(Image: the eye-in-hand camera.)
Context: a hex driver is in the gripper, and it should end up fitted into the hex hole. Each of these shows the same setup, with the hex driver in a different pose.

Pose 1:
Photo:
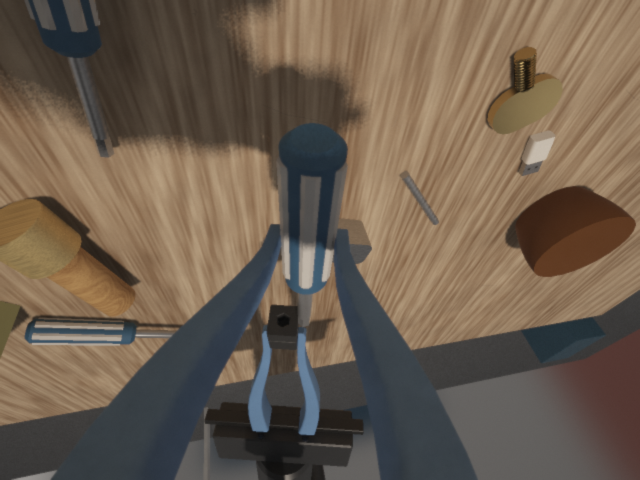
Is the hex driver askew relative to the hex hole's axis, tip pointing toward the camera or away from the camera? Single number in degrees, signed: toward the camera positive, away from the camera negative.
1
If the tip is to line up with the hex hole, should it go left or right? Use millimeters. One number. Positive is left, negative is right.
11
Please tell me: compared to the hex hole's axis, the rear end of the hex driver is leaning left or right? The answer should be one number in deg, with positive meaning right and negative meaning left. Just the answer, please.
1
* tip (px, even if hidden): [303, 321]
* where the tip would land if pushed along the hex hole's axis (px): [303, 322]
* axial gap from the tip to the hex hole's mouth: 2 mm

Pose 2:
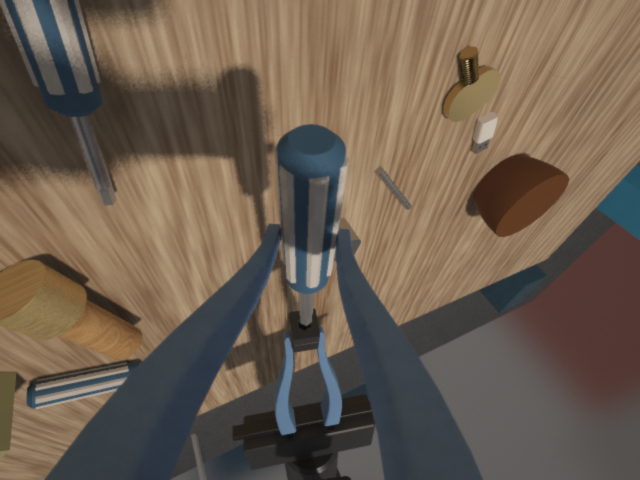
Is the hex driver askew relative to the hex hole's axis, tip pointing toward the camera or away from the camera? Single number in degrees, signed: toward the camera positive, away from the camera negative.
0
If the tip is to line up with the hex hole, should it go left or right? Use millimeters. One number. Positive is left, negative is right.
1
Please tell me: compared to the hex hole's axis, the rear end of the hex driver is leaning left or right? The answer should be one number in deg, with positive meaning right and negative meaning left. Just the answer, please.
0
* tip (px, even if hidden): [305, 319]
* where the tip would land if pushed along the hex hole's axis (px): [305, 330]
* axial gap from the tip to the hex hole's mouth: 15 mm

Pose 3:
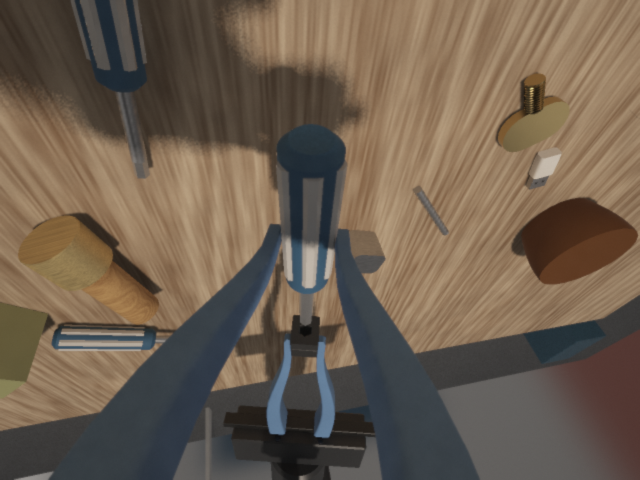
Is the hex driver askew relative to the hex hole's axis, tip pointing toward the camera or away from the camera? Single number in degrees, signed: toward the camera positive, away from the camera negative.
0
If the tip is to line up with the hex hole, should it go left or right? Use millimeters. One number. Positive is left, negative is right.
0
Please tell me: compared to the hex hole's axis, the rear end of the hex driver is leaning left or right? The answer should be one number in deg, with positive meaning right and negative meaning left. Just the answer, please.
0
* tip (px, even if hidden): [305, 319]
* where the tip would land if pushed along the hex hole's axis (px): [305, 329]
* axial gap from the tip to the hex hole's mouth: 14 mm

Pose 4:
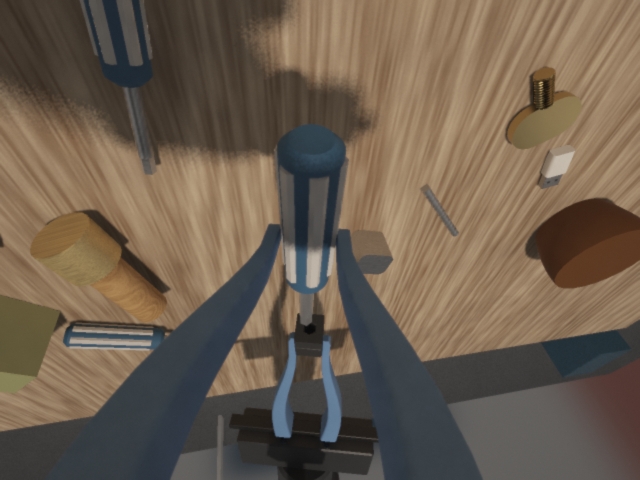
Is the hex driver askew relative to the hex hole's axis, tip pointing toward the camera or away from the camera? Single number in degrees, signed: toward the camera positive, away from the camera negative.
-1
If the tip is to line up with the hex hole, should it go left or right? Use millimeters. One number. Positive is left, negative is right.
-2
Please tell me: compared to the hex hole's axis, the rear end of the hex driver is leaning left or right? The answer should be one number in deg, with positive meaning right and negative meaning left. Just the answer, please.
2
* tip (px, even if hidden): [305, 319]
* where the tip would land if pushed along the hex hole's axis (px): [306, 328]
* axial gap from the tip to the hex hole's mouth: 12 mm

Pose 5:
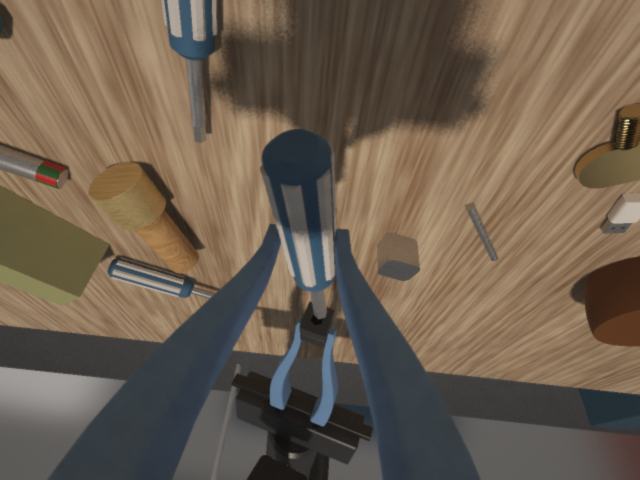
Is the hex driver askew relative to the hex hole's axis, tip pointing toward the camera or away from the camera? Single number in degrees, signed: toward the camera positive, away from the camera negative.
0
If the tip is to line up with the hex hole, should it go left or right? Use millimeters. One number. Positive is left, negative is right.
2
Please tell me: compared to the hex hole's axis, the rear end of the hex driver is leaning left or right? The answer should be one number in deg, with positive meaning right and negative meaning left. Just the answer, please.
-5
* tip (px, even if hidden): [320, 313]
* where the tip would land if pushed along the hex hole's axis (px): [319, 321]
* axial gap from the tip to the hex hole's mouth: 13 mm

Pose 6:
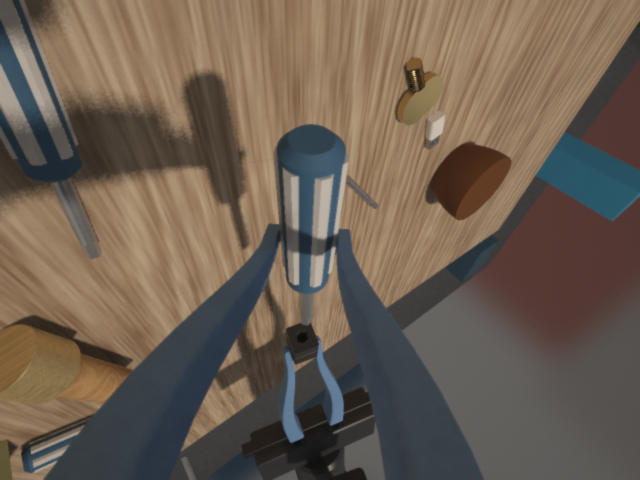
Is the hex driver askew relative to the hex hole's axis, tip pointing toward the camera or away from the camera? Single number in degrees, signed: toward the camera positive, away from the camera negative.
0
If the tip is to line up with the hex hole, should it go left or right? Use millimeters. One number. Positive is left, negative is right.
2
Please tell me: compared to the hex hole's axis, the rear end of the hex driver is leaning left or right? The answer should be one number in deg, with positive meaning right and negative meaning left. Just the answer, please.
0
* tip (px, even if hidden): [305, 319]
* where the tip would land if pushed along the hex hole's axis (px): [304, 338]
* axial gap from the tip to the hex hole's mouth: 29 mm

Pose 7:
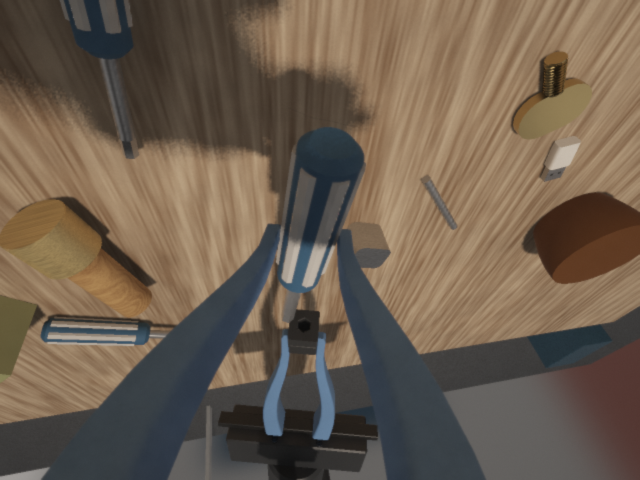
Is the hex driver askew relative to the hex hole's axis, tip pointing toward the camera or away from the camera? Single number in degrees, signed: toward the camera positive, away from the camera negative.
-1
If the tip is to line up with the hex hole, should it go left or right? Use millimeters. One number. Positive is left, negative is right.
-9
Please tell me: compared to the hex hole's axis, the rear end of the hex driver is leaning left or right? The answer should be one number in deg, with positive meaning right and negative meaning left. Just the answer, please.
7
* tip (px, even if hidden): [287, 317]
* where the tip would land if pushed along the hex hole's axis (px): [287, 318]
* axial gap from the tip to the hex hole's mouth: 1 mm

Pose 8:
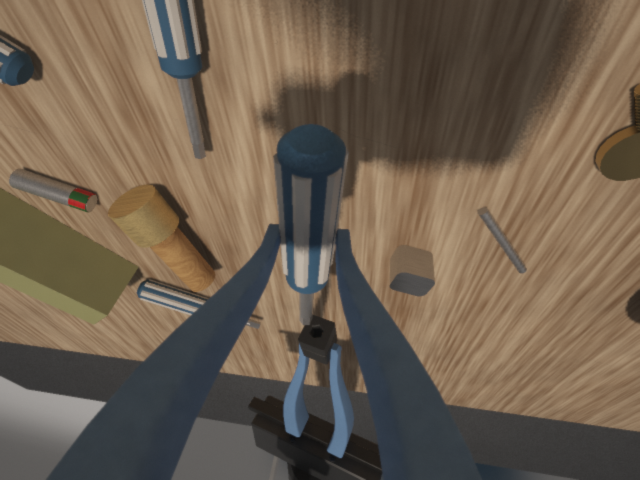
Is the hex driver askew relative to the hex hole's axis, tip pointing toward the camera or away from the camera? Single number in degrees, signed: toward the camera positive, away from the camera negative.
-5
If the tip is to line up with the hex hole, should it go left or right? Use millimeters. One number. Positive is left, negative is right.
-4
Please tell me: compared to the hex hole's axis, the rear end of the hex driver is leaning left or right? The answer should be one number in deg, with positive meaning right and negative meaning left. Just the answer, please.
7
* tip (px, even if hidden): [305, 319]
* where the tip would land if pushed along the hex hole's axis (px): [308, 327]
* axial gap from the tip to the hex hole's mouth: 10 mm
